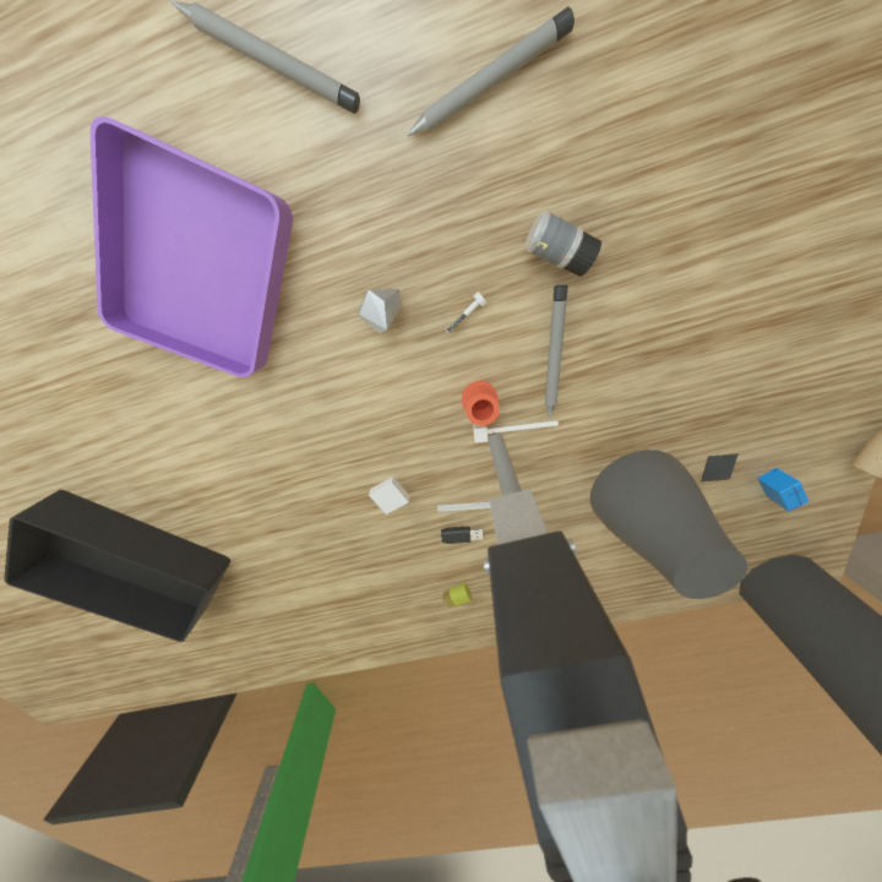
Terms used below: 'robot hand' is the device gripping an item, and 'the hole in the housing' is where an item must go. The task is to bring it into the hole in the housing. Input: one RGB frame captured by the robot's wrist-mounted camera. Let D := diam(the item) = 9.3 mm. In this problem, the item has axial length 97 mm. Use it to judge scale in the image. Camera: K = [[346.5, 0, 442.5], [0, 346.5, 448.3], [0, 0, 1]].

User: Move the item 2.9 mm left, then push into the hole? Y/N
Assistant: Yes. It's already straight, so go ahead.
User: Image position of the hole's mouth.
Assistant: (482,410)
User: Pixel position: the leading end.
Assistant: (493,432)
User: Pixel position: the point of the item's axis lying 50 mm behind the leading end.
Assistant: (506,474)
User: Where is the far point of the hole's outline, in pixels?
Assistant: (485,420)
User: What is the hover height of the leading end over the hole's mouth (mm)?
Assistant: 37.1 mm
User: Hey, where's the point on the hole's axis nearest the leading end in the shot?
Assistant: (488,431)
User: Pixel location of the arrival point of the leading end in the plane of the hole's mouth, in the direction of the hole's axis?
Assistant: (487,410)
